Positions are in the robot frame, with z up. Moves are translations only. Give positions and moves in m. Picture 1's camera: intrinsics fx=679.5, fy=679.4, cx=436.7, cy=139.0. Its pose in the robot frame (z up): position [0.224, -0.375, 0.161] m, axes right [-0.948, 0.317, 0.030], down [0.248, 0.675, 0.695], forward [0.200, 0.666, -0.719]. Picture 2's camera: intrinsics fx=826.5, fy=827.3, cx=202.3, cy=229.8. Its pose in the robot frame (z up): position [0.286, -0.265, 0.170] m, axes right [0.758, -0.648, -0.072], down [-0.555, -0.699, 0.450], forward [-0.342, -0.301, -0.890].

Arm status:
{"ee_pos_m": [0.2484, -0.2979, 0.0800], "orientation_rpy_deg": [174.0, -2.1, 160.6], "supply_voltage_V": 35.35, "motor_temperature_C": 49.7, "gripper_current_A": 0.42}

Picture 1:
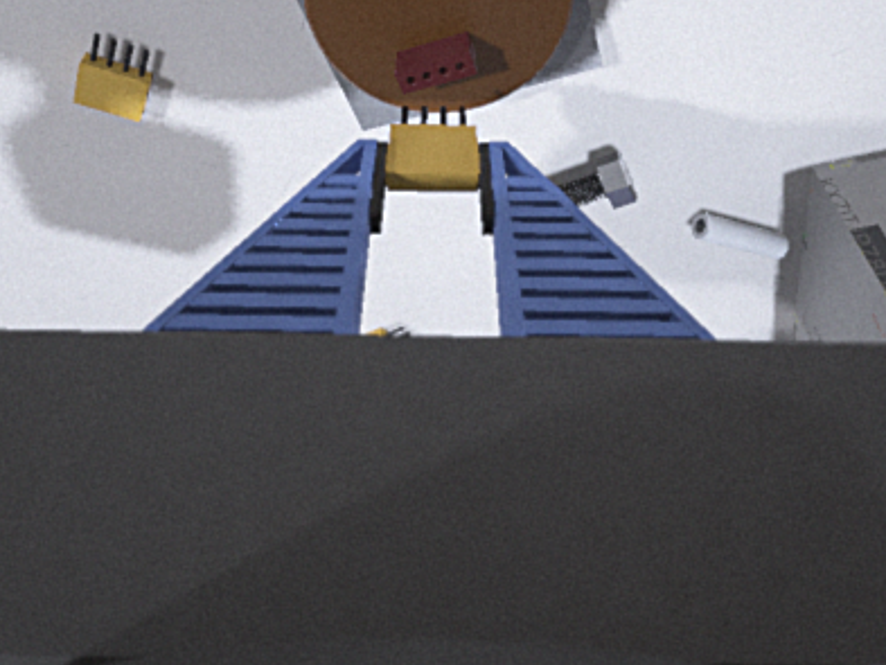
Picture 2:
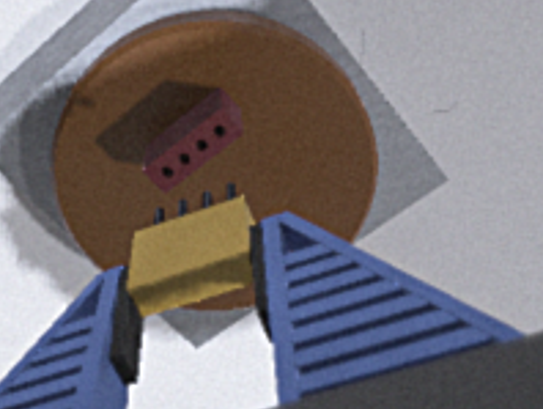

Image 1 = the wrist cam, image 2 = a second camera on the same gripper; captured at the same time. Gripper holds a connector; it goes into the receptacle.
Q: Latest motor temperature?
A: 49.7 C

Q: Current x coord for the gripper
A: 0.2484
